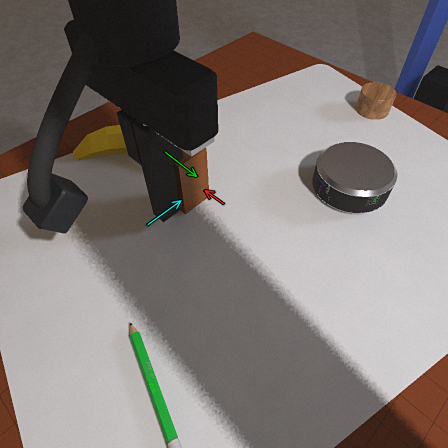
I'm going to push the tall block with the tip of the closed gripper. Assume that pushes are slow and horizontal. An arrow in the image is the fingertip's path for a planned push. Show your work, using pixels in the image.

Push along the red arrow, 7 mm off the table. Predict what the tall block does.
Center of mass: (189, 178)
Path: (223, 203) to (205, 190)
Looking along the push, its line passes 17 mm right of the center of mass.
Pushing on the right turns it counterclockwise.
Answer: It slides, and turns counterclockwise by about 30° (seen from above).
